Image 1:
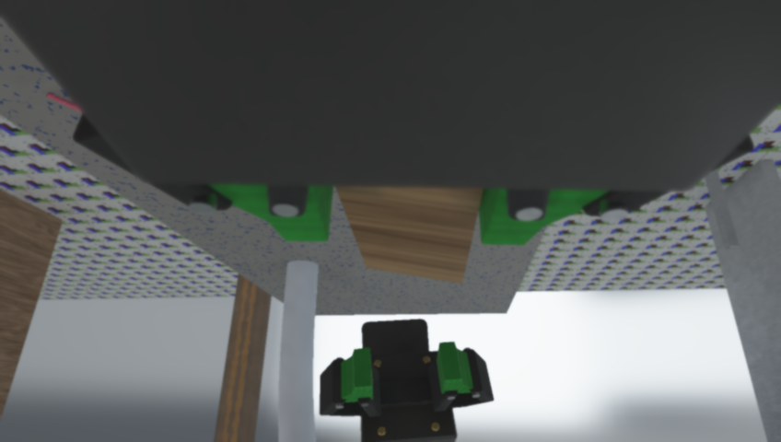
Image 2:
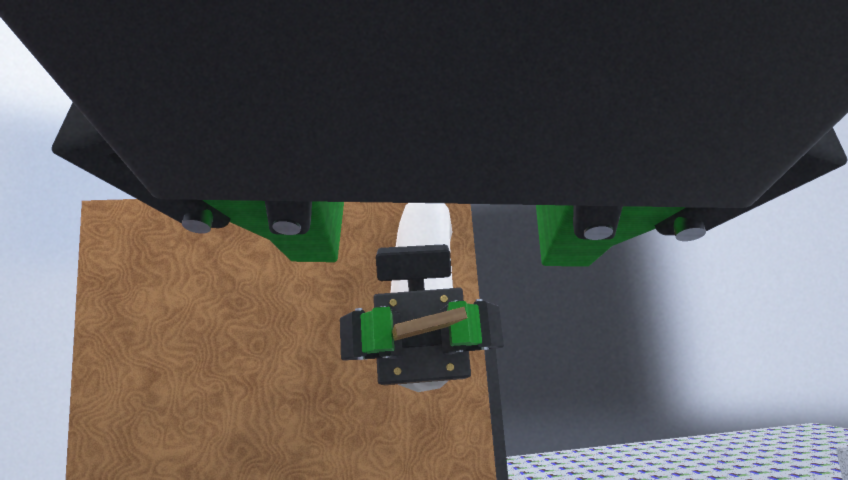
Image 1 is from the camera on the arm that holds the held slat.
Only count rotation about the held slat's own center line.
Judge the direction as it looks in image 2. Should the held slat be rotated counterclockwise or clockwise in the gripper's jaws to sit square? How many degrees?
clockwise, 10 deg
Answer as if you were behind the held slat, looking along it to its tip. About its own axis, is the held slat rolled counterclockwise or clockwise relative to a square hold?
clockwise
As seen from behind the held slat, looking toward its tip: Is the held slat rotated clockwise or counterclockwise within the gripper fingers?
clockwise
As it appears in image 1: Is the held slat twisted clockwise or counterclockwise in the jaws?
clockwise
